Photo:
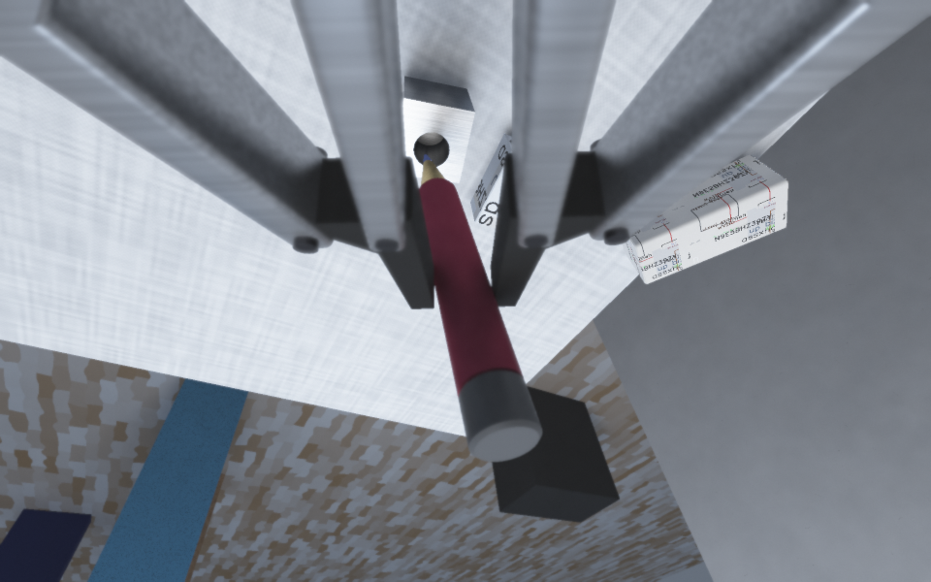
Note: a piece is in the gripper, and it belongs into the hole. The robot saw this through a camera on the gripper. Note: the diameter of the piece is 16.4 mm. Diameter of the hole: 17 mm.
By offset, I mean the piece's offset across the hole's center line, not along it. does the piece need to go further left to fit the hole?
no
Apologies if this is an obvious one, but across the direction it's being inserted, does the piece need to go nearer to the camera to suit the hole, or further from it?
nearer
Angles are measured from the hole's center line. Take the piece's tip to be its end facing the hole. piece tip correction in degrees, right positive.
5
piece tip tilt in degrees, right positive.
-5
